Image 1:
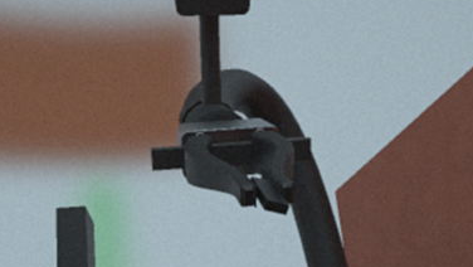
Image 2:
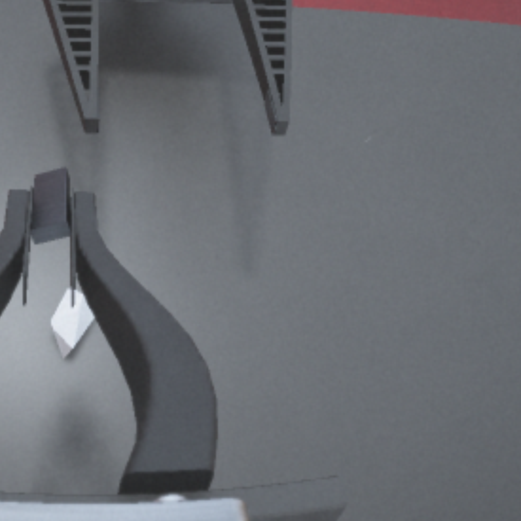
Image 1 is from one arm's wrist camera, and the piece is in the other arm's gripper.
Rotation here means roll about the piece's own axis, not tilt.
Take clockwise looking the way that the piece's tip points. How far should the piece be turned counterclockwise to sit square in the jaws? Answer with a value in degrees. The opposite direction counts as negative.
-18
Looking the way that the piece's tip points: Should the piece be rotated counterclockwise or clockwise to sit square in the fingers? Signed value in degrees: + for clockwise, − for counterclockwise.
18
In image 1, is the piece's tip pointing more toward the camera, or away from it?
toward
